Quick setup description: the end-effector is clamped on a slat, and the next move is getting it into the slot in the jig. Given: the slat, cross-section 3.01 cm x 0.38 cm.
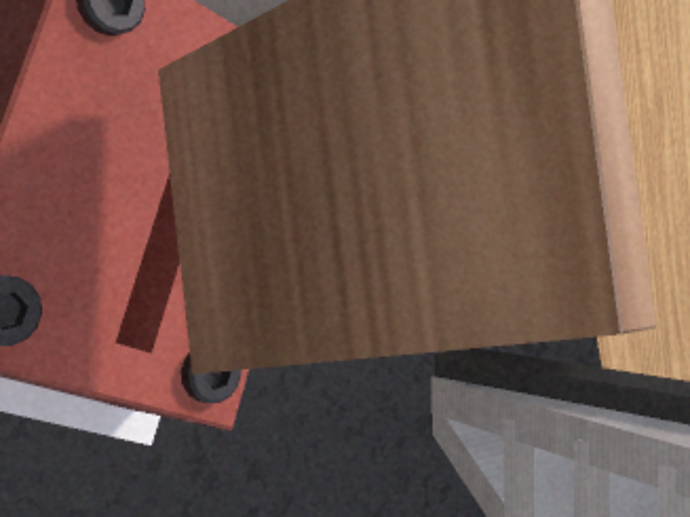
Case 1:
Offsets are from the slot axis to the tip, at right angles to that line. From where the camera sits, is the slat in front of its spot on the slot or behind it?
in front
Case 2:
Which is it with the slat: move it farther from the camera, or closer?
Move it farther from the camera, 3.9 mm.
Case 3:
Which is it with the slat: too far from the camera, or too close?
Too close to the camera, 3.9 mm.
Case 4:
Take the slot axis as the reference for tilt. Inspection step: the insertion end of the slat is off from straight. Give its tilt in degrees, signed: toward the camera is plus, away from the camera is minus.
-1.7°
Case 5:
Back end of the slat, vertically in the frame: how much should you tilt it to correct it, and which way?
7.7°, down
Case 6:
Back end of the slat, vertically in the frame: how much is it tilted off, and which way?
7.7°, up
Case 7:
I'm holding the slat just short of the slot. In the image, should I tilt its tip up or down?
Up
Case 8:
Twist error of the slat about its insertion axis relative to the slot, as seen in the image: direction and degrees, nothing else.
counterclockwise 21.8°
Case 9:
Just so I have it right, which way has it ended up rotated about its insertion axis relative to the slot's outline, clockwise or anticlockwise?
Anticlockwise
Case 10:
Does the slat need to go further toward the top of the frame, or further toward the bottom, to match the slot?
Further toward the top
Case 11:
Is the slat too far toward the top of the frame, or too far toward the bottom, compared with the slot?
Too far toward the bottom
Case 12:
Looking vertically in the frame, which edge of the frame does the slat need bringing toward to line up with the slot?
The top edge
